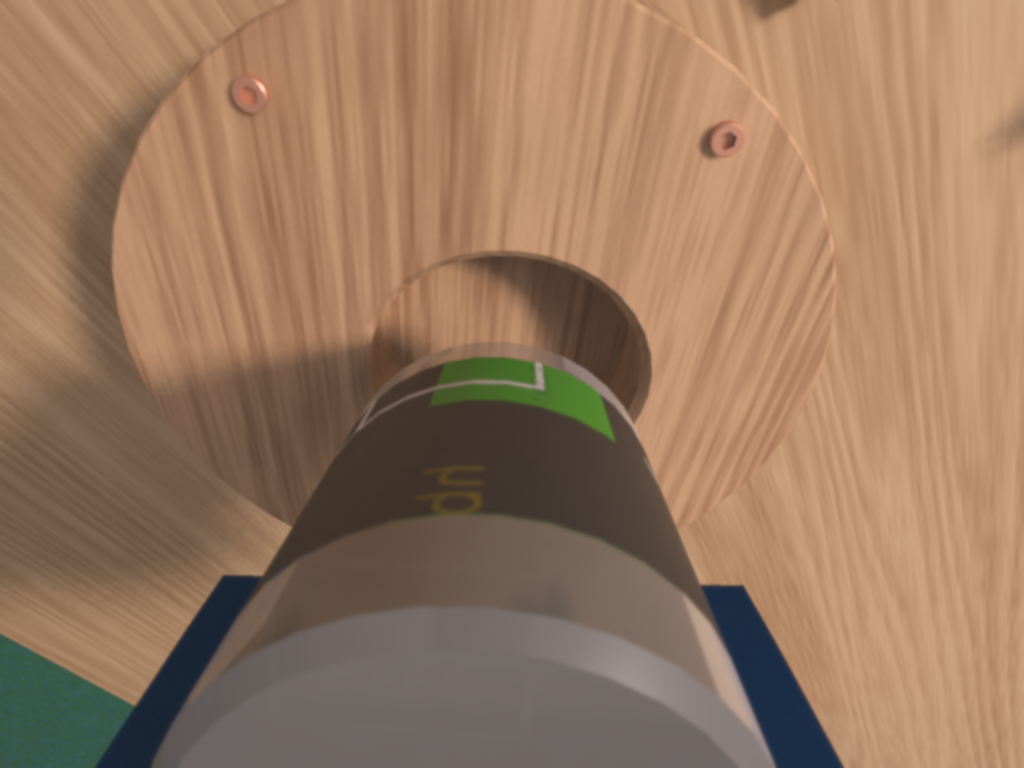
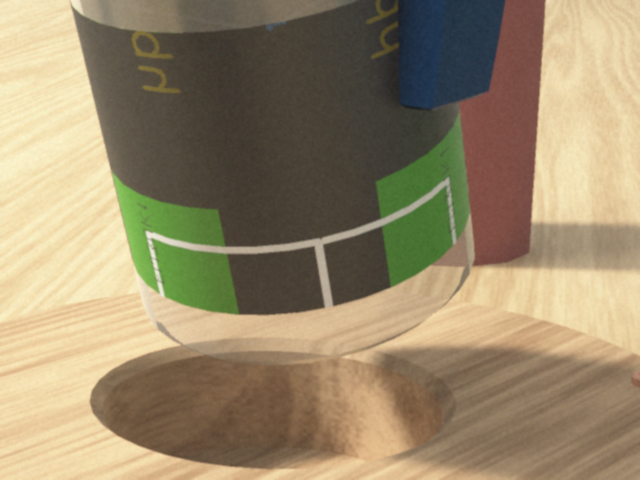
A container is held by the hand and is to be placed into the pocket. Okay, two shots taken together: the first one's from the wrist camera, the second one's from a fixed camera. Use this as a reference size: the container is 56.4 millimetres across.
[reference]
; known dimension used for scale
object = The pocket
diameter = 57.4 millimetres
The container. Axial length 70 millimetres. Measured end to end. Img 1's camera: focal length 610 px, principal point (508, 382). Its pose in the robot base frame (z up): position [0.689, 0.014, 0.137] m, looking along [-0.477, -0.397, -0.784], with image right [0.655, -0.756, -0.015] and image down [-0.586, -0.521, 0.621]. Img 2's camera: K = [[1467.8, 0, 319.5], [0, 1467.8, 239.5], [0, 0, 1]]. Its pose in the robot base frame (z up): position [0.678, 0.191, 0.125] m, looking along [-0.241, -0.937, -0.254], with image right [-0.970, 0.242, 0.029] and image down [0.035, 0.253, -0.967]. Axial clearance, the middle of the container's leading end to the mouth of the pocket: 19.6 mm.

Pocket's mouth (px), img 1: (504, 384)
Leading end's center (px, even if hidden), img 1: (496, 478)
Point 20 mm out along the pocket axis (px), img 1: (501, 451)
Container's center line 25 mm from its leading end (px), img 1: (489, 559)
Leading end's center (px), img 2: (308, 275)
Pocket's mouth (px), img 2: (273, 395)
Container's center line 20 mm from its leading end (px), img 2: (290, 170)
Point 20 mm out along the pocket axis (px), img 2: (276, 281)
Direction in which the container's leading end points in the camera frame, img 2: [0.14, 0.86, 0.49]
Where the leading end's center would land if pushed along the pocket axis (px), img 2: (305, 384)
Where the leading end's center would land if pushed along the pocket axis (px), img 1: (498, 411)
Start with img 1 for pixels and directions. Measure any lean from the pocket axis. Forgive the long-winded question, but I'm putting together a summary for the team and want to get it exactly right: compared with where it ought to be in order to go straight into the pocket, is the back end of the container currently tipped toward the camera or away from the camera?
Toward
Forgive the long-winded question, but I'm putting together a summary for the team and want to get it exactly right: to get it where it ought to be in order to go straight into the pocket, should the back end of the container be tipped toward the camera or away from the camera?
Away
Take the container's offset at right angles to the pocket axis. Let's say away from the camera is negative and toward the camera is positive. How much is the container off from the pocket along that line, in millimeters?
-7.7 mm
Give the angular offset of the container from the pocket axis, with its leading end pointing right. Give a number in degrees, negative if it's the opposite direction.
1
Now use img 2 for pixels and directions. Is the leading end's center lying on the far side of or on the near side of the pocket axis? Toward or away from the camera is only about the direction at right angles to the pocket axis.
Far side
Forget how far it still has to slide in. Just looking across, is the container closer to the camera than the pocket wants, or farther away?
farther away
